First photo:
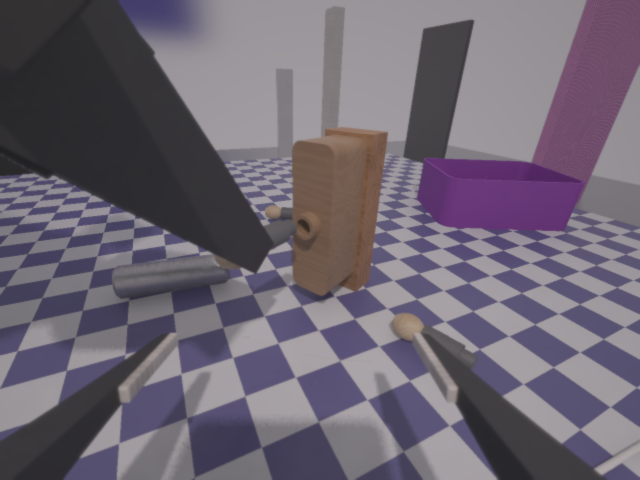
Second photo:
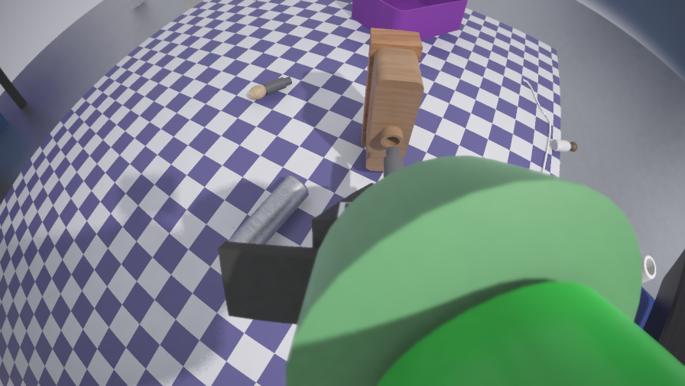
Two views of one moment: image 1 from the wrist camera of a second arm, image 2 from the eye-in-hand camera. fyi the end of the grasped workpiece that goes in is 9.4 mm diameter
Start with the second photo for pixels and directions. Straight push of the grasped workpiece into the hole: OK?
Not yet. Shift the grasped workpiece 3.6 mm away from the camera. Then guide it straight in.

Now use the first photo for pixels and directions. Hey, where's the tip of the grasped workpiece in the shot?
(291, 227)

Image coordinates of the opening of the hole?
(303, 227)

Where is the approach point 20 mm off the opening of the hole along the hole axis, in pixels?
(280, 238)

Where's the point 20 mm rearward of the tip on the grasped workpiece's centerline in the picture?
(266, 238)

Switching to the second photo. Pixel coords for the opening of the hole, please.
(392, 141)

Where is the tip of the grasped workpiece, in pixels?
(392, 150)

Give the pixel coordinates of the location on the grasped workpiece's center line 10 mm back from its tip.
(393, 162)

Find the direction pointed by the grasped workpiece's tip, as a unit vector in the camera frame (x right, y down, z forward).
[0.04, -0.87, 0.49]

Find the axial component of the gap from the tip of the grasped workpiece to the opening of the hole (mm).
10.3

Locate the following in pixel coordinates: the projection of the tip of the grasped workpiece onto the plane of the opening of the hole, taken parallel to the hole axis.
(392, 138)

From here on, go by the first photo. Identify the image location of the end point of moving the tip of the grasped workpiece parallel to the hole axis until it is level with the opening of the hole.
(302, 222)

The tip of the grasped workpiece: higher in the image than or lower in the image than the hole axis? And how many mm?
3.2 mm higher

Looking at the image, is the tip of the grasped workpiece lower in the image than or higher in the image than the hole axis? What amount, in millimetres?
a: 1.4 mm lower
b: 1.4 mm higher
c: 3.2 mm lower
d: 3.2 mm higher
d

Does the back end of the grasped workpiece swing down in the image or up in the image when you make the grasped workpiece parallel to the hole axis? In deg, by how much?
0 degrees
